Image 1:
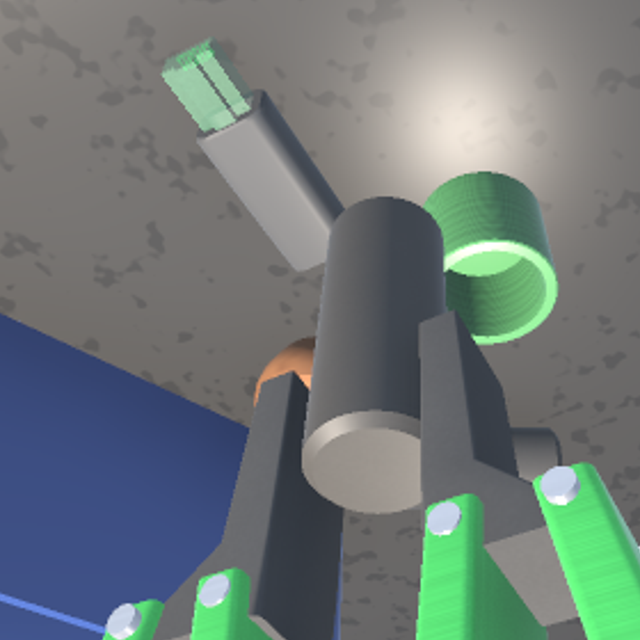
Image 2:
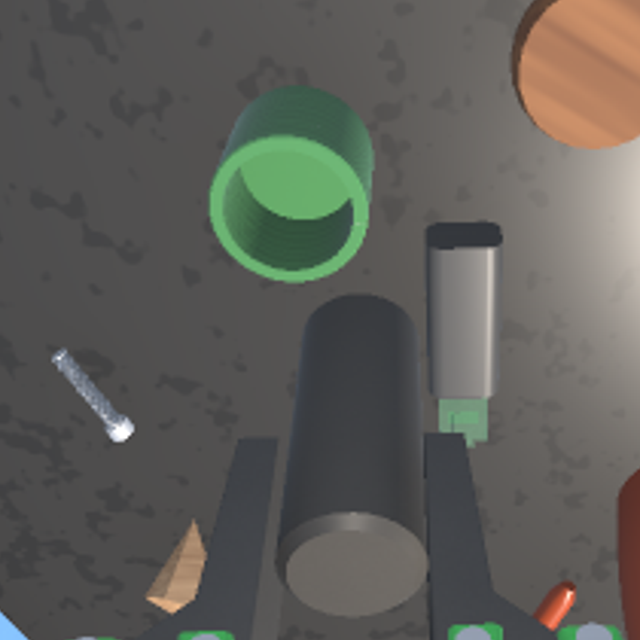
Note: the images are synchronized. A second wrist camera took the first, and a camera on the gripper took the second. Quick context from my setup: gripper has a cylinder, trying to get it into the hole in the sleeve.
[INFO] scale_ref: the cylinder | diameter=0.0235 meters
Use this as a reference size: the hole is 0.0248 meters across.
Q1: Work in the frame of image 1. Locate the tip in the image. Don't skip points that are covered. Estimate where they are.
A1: (386, 240)
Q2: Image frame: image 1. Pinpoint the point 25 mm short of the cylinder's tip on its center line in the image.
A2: (383, 318)
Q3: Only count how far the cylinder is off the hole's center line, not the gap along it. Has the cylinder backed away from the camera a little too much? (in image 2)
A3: Yes
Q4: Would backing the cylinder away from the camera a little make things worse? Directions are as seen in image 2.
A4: Yes
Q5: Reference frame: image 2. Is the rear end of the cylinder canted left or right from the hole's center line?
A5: Right
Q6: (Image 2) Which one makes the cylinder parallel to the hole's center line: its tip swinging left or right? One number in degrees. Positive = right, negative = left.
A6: +2
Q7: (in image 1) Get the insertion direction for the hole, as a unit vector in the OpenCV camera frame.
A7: [-0.06, -0.65, 0.76]
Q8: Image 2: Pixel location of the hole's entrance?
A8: (288, 213)
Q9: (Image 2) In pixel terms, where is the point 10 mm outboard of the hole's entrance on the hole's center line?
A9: (282, 237)
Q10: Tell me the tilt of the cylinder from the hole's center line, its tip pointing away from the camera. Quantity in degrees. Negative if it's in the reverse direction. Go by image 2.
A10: -2
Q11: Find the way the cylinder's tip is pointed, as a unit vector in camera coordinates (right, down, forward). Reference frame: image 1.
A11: [-0.02, -0.63, 0.78]
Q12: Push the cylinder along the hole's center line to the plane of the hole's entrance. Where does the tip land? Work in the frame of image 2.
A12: (361, 329)
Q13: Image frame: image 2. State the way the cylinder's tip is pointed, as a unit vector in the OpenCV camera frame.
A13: [-0.02, -0.63, 0.78]
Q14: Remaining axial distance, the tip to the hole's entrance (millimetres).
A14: 3.1 mm
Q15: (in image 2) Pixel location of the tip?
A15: (360, 337)
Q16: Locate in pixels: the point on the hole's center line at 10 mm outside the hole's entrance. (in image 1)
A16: (495, 325)
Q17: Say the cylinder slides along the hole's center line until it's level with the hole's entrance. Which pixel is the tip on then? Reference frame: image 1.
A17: (386, 231)
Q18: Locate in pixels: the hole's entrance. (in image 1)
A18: (491, 295)
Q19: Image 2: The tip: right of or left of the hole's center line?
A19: Right
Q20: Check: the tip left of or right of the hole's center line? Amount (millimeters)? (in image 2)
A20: 17.7 mm right
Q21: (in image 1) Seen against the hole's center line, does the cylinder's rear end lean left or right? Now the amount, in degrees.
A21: 2° left
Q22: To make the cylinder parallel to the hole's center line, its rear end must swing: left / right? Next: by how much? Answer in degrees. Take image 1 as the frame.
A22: 2° right
